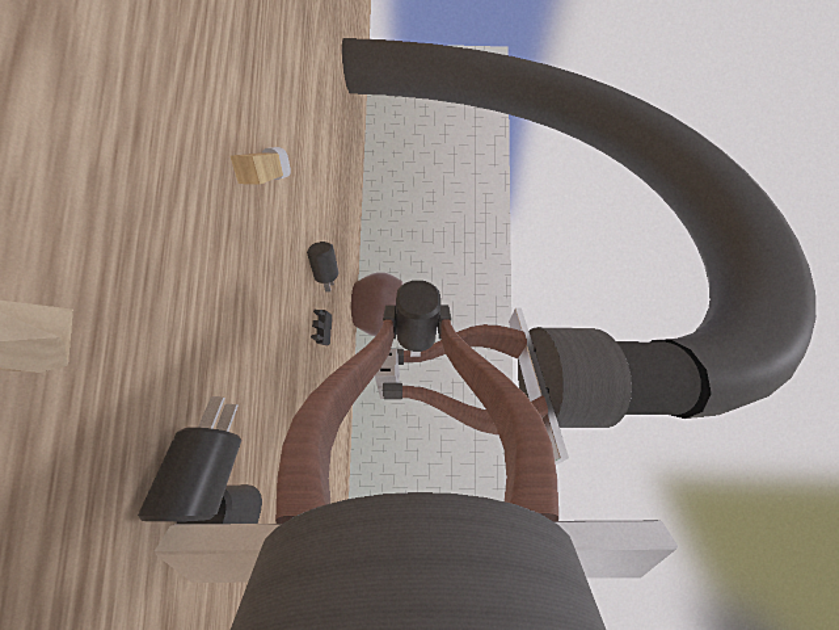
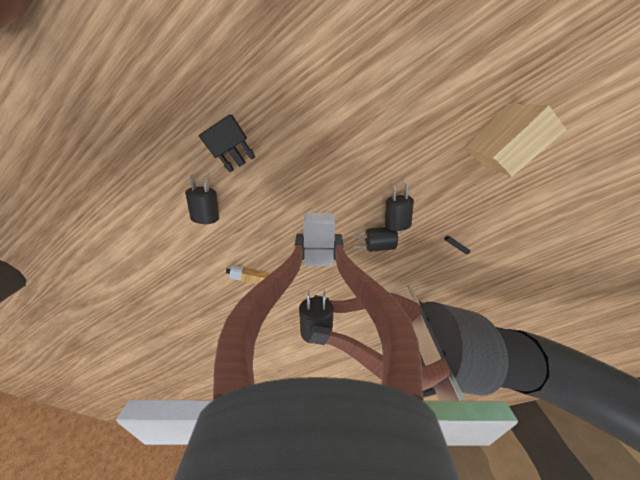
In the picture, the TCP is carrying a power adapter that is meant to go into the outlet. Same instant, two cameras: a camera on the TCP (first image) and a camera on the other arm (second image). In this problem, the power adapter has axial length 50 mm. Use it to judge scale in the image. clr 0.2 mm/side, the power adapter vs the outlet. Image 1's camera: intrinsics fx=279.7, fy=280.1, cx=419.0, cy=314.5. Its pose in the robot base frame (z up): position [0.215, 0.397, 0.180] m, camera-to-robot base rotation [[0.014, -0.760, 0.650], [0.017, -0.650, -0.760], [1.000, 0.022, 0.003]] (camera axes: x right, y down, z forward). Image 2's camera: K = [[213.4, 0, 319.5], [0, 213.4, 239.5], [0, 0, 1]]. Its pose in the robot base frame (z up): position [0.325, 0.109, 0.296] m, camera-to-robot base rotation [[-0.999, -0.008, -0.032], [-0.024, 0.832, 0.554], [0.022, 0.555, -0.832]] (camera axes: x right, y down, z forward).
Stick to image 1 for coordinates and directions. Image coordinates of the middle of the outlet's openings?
[386, 361]
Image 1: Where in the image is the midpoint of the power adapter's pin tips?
[415, 347]
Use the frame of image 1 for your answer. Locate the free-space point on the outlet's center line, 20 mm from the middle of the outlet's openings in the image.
[383, 346]
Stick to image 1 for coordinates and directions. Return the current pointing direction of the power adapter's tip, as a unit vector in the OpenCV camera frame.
[-0.05, 0.64, 0.77]
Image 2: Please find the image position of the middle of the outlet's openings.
[318, 260]
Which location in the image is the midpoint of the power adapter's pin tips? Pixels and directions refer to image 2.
[316, 292]
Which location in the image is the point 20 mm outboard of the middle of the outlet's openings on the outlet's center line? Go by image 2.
[318, 277]
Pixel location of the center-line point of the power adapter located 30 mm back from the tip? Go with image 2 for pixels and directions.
[316, 317]
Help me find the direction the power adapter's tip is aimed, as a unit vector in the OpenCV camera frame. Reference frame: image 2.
[0.01, -0.85, -0.53]
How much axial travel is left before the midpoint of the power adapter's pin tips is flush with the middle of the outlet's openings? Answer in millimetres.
15.9 mm
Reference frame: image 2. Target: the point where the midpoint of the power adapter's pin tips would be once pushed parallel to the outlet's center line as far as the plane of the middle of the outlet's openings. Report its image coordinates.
[316, 278]
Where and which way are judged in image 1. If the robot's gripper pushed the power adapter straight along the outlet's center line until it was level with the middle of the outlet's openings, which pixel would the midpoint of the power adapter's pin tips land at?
[415, 359]
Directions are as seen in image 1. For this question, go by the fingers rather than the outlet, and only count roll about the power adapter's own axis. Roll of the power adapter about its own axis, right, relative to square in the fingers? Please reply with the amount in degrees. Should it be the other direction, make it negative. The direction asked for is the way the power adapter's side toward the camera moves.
0
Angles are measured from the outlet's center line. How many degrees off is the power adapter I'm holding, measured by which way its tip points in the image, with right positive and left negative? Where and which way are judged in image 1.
-3°
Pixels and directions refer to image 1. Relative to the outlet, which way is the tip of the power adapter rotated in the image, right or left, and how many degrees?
Left, 3 degrees
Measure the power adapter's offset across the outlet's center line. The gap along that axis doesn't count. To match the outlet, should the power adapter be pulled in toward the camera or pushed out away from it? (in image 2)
Pushed out
